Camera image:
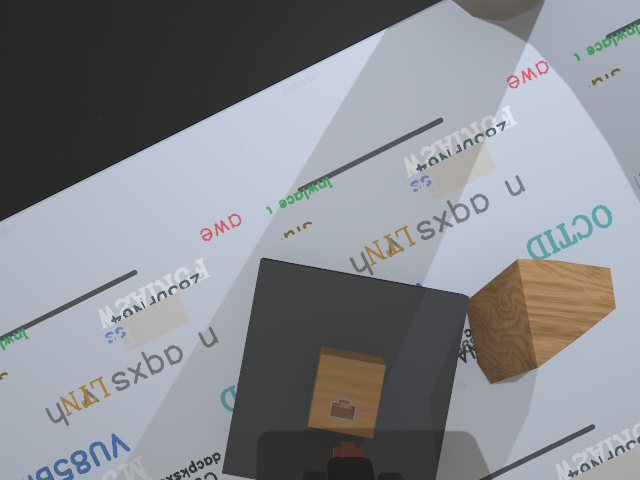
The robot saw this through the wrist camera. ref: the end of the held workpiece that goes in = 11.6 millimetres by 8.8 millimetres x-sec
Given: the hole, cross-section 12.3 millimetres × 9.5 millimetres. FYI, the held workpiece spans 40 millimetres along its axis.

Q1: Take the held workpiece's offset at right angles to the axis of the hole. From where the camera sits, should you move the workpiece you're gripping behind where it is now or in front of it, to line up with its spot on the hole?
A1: Behind
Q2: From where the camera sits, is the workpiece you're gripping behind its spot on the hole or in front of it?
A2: In front
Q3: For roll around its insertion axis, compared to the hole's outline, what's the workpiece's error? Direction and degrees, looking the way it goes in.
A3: Counterclockwise 10°
